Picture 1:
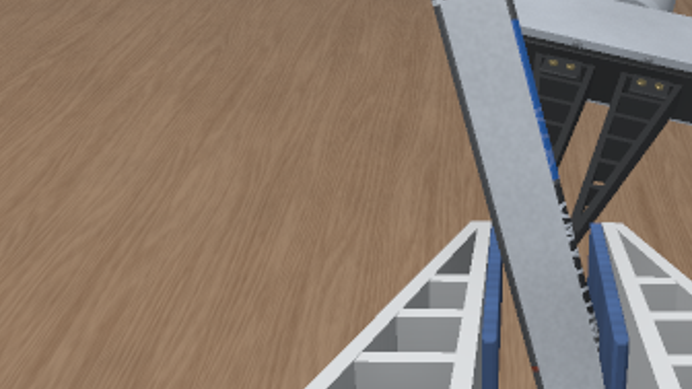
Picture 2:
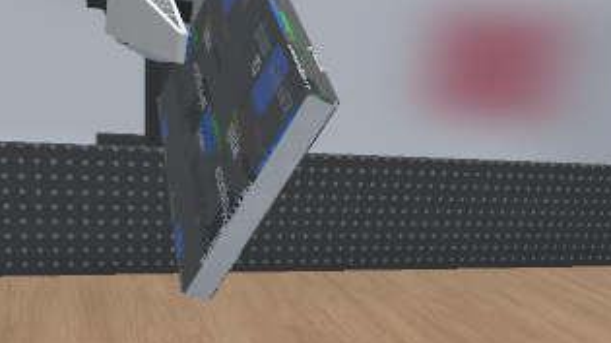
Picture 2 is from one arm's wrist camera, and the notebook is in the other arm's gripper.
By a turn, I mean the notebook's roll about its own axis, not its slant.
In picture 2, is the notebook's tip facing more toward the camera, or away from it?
Toward
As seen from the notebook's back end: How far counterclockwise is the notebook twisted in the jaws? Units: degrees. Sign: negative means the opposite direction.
16
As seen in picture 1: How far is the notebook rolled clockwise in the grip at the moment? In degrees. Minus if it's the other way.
-16
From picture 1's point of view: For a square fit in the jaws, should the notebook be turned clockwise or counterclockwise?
Clockwise
